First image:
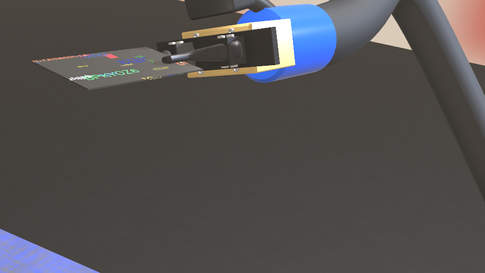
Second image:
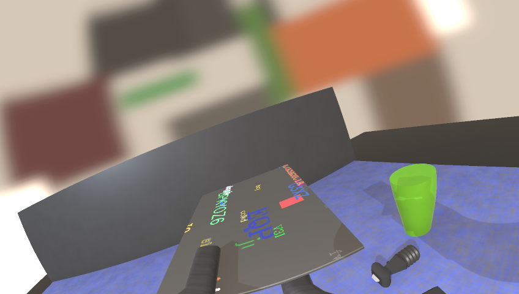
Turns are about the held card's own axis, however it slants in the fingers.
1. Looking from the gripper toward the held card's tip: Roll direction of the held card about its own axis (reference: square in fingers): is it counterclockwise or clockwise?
counterclockwise
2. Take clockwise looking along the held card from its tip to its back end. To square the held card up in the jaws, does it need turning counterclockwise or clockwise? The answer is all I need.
counterclockwise
